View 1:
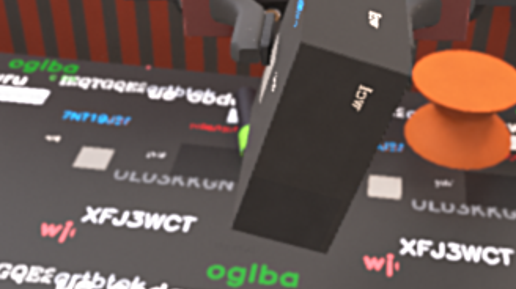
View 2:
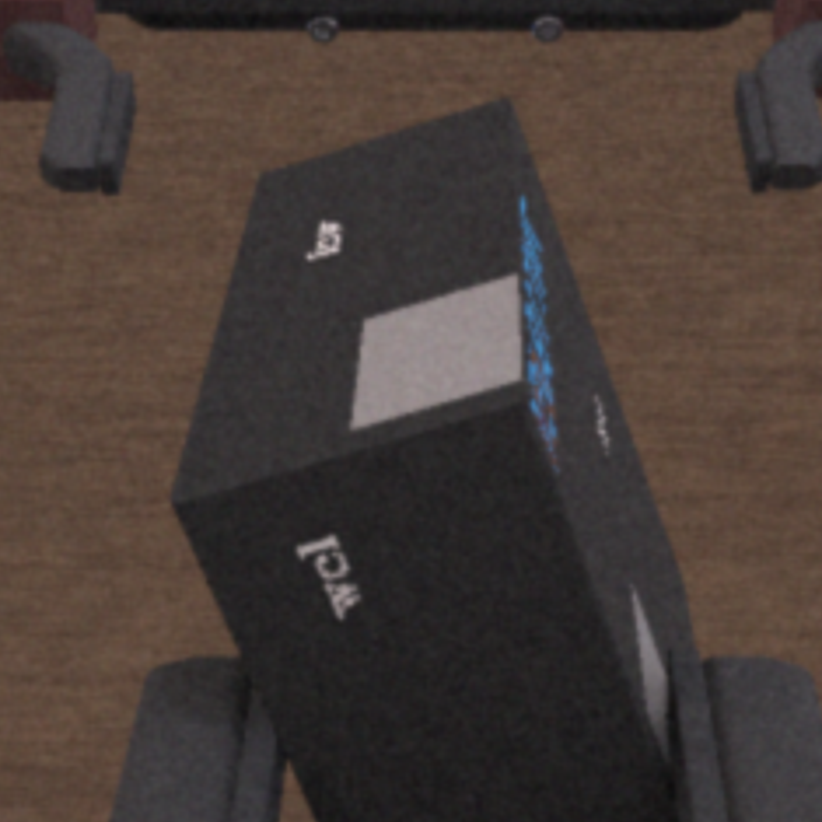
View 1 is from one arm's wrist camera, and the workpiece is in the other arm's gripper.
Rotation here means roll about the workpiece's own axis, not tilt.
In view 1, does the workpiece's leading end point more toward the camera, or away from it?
toward

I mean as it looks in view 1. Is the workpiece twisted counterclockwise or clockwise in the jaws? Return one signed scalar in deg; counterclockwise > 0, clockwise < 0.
-19
